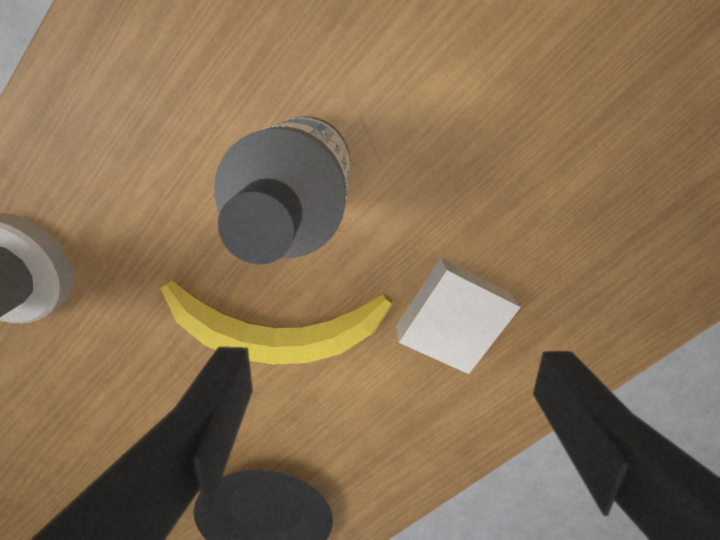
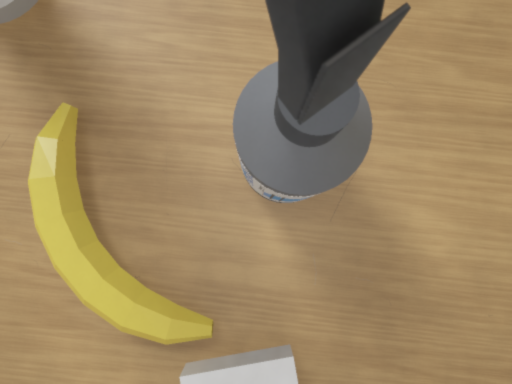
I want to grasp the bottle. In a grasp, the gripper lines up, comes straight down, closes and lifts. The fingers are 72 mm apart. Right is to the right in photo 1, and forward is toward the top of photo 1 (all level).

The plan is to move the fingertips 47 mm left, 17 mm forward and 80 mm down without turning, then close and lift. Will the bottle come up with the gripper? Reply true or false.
true

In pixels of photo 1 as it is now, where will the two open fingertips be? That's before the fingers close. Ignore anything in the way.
[180, 215] and [353, 218]

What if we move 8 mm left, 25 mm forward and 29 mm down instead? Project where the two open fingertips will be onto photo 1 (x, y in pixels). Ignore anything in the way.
[240, 237] and [486, 241]

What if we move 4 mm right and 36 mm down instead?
[288, 300] and [503, 304]

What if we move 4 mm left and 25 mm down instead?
[257, 319] and [492, 322]

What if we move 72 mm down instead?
[293, 261] and [467, 263]

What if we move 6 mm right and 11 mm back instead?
[276, 403] and [551, 406]

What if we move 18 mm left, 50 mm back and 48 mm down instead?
[249, 397] and [425, 399]
